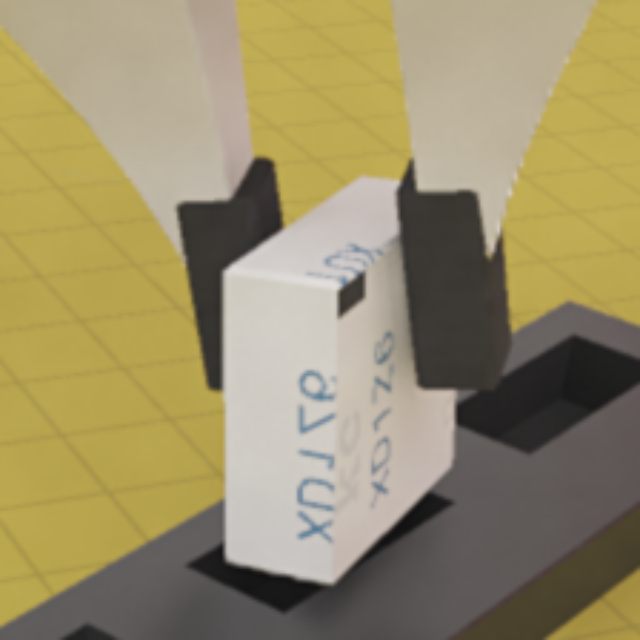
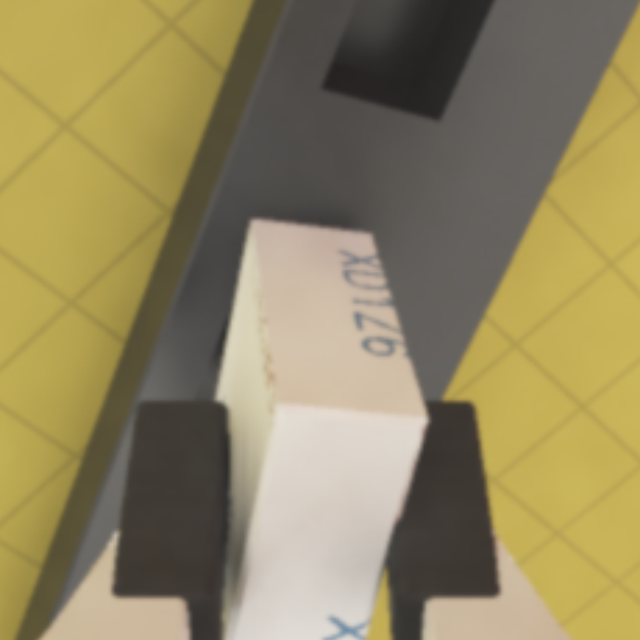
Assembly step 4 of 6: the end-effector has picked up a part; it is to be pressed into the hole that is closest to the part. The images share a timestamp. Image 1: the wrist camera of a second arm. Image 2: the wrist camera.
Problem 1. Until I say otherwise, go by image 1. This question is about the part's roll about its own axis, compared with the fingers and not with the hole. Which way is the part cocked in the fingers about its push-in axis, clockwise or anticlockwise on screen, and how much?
clockwise, 11°

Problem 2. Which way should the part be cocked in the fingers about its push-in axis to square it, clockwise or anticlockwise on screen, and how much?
anticlockwise, 11°

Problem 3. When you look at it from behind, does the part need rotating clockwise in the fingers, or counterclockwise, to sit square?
counterclockwise

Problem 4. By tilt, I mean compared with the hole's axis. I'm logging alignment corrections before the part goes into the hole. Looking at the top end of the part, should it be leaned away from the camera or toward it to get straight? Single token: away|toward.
toward

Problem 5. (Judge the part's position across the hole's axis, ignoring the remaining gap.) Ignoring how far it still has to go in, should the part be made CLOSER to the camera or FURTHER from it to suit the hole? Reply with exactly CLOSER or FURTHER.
CLOSER

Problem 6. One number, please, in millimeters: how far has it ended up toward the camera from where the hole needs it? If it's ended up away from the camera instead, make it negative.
-2.3 mm

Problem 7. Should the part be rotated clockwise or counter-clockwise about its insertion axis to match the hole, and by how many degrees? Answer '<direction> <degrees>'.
clockwise 10

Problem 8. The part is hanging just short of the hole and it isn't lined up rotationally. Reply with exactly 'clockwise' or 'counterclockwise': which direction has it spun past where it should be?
counterclockwise

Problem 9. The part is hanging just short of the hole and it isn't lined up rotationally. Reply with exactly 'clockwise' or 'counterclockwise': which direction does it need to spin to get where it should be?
clockwise

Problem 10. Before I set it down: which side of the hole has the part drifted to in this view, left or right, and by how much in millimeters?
Right, 1.8 millimeters

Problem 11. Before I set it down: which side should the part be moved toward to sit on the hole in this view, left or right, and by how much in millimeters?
Left, 1.8 millimeters

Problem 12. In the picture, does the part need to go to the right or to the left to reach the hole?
It needs to go to the left.

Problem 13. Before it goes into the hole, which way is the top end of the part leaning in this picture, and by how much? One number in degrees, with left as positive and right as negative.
6°

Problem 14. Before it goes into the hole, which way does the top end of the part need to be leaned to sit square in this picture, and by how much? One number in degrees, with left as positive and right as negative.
-6°
